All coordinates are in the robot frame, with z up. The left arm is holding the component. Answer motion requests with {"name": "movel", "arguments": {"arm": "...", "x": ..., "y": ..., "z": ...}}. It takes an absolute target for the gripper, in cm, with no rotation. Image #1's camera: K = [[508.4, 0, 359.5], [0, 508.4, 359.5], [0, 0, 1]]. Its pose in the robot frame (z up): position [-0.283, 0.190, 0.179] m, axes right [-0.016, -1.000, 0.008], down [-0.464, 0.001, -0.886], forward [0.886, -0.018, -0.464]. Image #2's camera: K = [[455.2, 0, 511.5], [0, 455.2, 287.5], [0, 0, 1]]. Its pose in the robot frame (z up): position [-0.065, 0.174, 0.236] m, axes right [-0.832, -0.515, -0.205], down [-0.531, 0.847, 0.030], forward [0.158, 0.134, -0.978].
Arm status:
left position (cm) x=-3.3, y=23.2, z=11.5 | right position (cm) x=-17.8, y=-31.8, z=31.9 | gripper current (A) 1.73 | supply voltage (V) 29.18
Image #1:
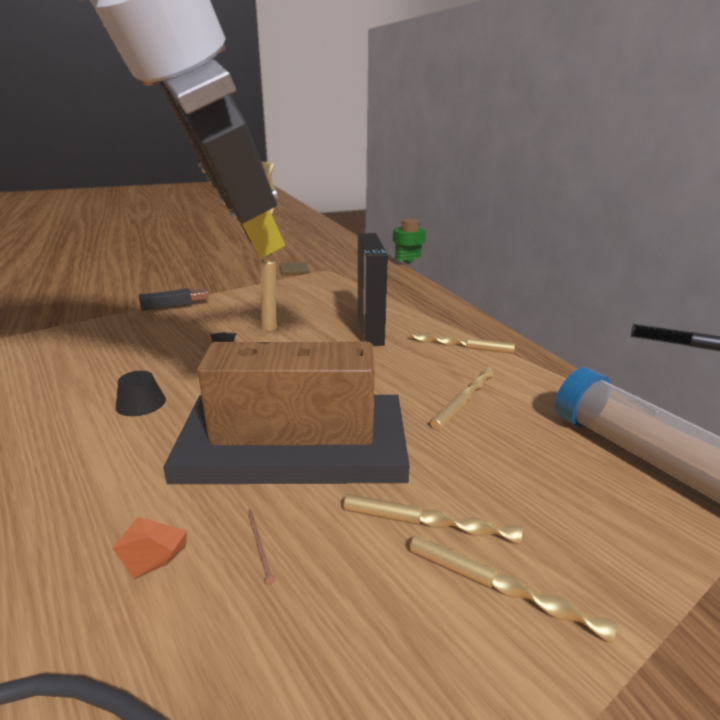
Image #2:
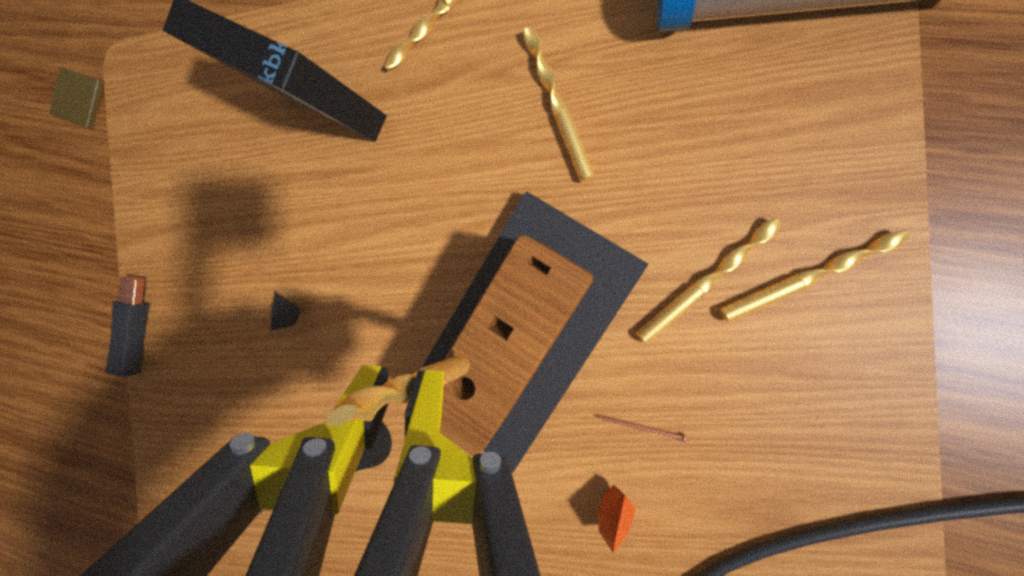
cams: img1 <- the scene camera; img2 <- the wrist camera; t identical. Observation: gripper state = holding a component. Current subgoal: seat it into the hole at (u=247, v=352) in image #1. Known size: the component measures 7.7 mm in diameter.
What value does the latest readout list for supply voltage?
29.18 V
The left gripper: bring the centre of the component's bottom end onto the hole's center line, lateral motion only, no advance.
{"name": "movel", "arguments": {"arm": "left", "x": -3.7, "y": 24.3, "z": 11.5}}
